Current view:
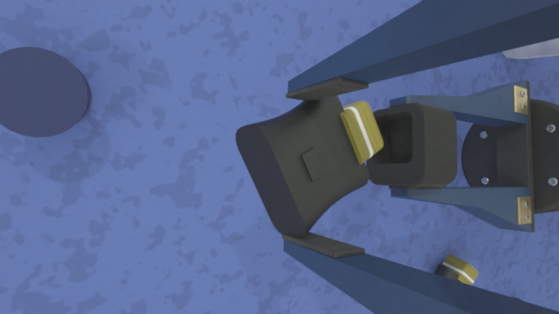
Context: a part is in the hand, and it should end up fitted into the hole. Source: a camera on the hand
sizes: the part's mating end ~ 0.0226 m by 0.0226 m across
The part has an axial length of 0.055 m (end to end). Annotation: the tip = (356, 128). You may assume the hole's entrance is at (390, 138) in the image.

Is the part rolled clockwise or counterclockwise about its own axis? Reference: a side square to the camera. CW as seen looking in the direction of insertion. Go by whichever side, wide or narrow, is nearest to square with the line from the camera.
Clockwise
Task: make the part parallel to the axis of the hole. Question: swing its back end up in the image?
Yes
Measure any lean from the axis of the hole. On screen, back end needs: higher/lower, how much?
Higher, 25°
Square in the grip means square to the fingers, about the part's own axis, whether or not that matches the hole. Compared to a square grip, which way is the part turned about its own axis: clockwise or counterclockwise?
Counterclockwise
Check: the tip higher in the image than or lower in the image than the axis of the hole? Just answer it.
Higher
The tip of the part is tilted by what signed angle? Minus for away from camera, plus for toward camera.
-13°
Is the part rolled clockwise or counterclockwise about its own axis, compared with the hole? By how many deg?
Counterclockwise, 4°
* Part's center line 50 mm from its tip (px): (279, 177)
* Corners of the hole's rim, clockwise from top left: (371, 117), (411, 110), (412, 162), (371, 164)
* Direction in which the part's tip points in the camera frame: [0.69, -0.41, 0.60]
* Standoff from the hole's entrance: 22.7 mm
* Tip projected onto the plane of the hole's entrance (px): (390, 132)
